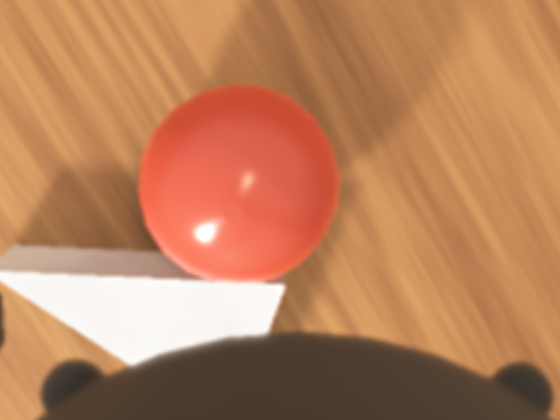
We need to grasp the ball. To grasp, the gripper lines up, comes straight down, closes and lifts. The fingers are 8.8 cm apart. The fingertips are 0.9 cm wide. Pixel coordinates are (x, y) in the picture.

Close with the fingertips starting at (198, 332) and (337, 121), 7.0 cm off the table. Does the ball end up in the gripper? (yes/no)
no
